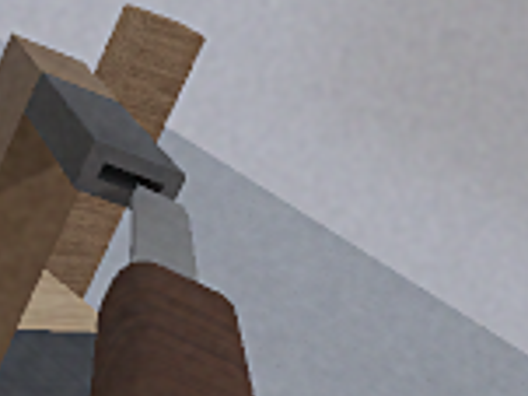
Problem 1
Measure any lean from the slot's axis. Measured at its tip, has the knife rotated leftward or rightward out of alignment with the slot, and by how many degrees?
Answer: Rightward, 15°

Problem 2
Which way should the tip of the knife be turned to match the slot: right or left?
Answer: Left

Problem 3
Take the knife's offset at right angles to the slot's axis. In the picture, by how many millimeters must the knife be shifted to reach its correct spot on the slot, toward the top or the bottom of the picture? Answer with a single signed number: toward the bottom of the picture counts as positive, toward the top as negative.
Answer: -2.1 mm

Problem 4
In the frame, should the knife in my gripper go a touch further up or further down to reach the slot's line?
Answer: up

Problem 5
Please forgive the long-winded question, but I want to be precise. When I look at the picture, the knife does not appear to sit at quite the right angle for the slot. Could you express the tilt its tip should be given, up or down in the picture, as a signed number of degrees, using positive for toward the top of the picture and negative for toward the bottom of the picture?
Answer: +7°

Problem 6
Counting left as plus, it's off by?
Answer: -4.6 mm

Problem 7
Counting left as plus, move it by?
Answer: 4.6 mm
